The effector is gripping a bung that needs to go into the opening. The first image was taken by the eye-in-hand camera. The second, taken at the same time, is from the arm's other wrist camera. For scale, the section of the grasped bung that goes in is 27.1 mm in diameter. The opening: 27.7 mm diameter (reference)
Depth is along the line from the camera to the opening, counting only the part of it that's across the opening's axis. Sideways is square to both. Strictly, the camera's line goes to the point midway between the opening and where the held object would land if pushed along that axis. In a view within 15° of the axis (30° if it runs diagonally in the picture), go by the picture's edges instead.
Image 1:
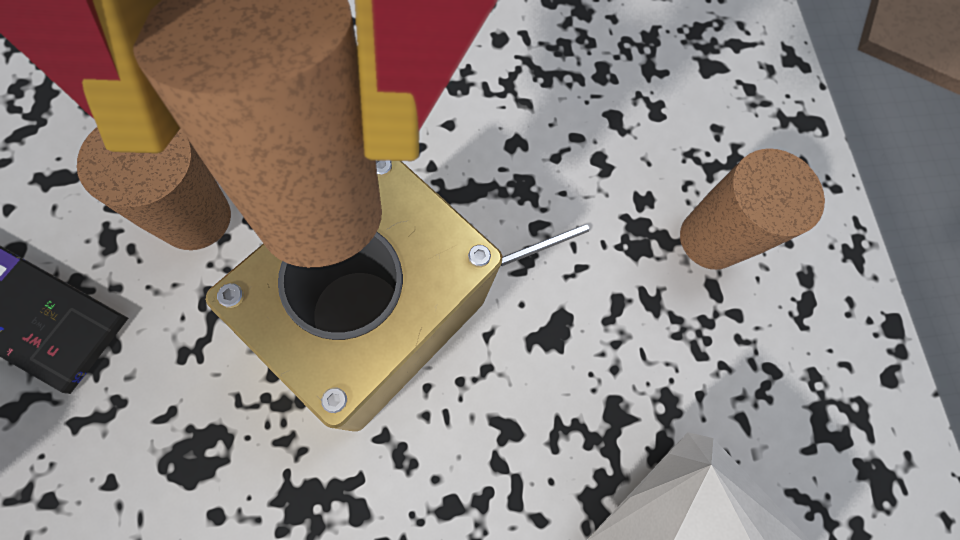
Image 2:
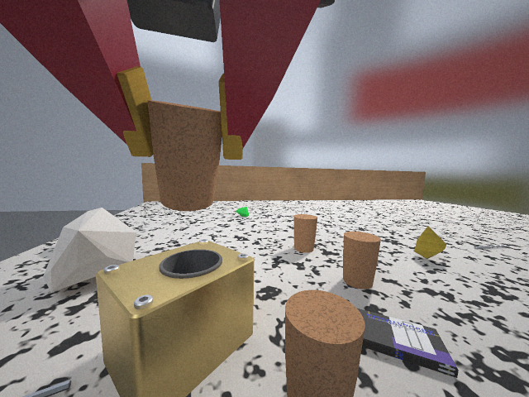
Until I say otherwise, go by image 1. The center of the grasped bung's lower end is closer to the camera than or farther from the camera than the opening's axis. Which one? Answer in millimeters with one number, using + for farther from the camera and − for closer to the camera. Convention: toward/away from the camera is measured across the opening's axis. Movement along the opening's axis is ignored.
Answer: 3
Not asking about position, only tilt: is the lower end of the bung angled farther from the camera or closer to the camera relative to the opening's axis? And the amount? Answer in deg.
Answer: 17 degrees closer
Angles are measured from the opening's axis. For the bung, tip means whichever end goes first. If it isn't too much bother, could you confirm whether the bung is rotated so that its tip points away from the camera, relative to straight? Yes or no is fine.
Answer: No
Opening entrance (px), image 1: (340, 278)
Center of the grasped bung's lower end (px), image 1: (321, 217)
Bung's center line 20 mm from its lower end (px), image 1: (291, 141)
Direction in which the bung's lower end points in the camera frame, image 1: [0.01, 0.55, 0.83]
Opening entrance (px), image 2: (192, 260)
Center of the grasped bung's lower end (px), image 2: (188, 199)
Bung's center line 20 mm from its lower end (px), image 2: (188, 159)
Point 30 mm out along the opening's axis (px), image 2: (191, 203)
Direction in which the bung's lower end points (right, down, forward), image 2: [-0.16, 0.91, 0.39]
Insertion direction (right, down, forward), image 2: [-0.02, 0.99, 0.13]
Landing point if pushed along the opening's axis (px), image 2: (189, 262)
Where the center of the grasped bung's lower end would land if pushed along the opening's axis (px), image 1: (343, 266)
